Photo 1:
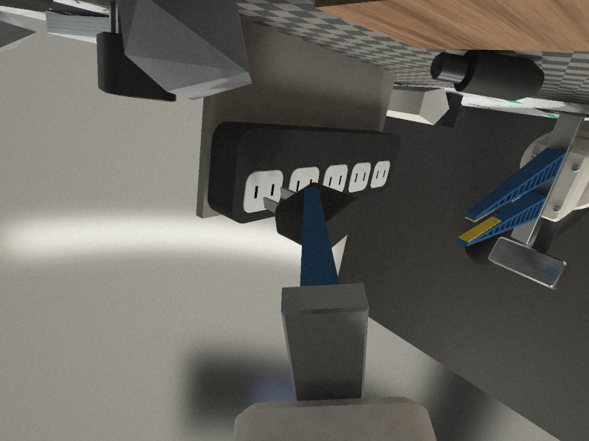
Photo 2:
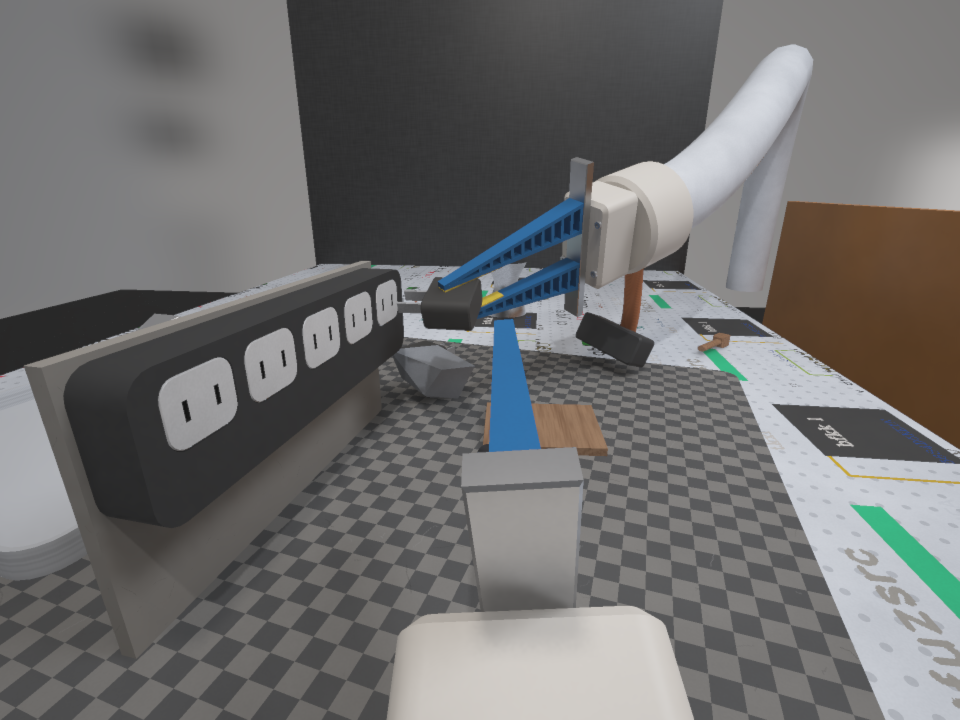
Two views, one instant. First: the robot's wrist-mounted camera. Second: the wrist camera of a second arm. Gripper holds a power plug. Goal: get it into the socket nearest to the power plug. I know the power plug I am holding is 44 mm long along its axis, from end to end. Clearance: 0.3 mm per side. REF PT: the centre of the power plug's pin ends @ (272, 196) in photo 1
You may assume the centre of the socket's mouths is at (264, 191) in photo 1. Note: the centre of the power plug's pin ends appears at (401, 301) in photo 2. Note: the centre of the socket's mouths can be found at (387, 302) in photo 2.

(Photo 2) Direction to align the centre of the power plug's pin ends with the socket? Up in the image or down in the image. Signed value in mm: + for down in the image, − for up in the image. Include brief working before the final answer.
Tip at (401, 301), socket at (387, 302)
Gap along the axis ≈ 7.8 mm
Pushed straight in, it lands at (388, 300)
Its miss has a component of 2.0 px up in the image
Scale that way ≈ 1.75 px/mm
Offset = 2.0 / 1.75 = 1.1 mm
Answer: +1.1
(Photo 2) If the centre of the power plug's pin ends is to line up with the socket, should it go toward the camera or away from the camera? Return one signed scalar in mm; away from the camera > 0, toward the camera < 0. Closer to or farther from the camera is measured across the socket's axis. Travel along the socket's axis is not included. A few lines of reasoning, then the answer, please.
Photo 2: tip at (401, 301), socket at (387, 302)
Photo 1: tip at (272, 196), socket at (264, 191)
Let g be the gap along the axis, d the offset away from photo 2's camera, and s the offset downward in photo 2
s ≈ -1.1 mm
In photo 2 it looks 7.7 mm out along the axis: 0.92 g + 0.4 d = 7.7
In photo 1 it looks 5.2 mm out along the axis: 0.75 g - 0.65 d - 0.08 s = 5.2
Solving: g = 7.9 mm, d = 1.2 mm
Answer: -1.2
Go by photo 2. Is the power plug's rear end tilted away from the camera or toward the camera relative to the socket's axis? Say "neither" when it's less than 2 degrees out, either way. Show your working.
Tip at (401, 301)
30 mm back along its center line: (451, 303)
If it were straight, that would be at (451, 303)
The difference has a component of 0.2 px away from the camera
At about 0.5 px/mm, that's 0.2 / 0.5 = 0.4 mm
Its rear end leans asin(0.4 / 30) = 1° that way, so its tip points toward the camera
Answer: neither
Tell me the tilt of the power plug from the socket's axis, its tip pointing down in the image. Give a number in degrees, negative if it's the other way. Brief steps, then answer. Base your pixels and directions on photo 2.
Tip at (401, 301)
30 mm back along its center line: (451, 303)
If it were straight, that would be at (451, 303)
The difference has a component of 0.7 px up in the image
At about 1.8 px/mm, that's 0.7 / 1.8 = 0.4 mm
Its rear end leans asin(0.4 / 30) = 1° that way, so its tip points down in the image
Answer: +1
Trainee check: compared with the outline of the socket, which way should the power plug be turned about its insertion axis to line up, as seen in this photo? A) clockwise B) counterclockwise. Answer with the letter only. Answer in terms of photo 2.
A
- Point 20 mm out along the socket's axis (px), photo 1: (291, 202)
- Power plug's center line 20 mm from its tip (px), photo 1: (301, 209)
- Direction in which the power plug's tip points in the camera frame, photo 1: [-0.74, -0.34, 0.58]
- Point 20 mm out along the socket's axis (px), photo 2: (420, 304)
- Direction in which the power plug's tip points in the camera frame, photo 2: [-0.98, -0.06, 0.21]
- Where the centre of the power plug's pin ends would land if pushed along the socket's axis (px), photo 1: (262, 192)
